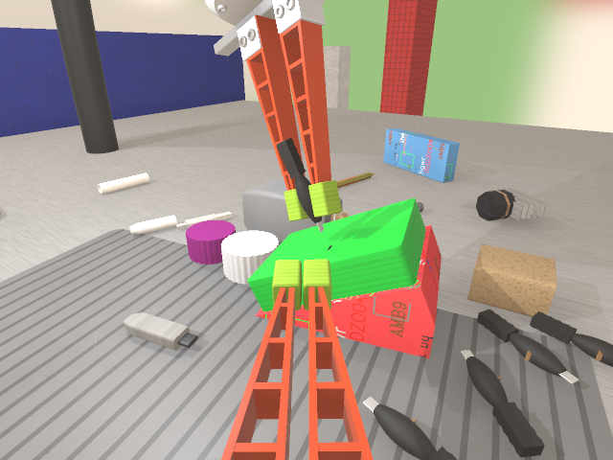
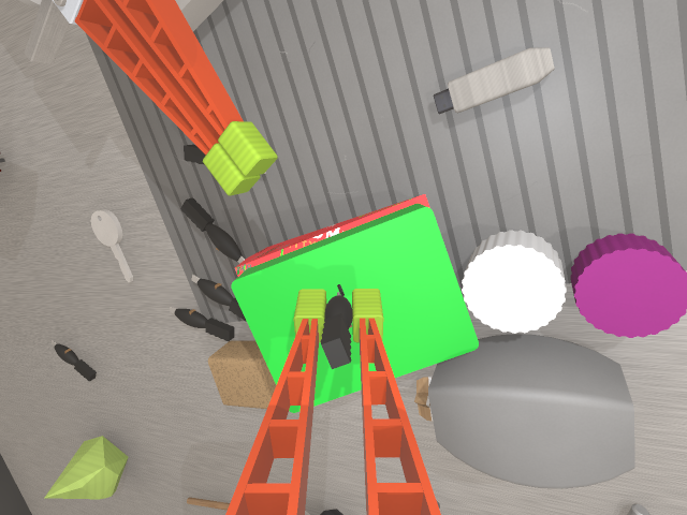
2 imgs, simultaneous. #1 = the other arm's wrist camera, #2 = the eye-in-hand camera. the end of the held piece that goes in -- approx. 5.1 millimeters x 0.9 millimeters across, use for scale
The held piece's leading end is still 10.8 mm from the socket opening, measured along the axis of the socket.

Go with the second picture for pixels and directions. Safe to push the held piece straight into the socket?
Yes. It's lined up and straight, so slide it straight in.
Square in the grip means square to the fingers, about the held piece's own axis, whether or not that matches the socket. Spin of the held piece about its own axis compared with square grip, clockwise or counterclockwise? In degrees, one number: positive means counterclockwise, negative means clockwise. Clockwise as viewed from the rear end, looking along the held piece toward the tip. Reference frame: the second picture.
21
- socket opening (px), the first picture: (329, 247)
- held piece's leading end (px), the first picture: (322, 230)
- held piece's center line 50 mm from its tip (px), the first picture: (285, 145)
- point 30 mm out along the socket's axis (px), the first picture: (308, 199)
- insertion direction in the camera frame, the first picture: [0.39, 0.88, 0.26]
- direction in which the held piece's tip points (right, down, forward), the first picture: [0.39, 0.88, 0.26]
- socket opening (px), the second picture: (340, 290)
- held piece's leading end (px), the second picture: (340, 297)
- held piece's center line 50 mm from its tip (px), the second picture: (336, 350)
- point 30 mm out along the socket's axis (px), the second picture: (339, 313)
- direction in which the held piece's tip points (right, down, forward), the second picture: [0.02, -0.20, 0.98]
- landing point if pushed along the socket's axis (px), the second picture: (340, 289)
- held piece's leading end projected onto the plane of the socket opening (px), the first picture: (329, 247)
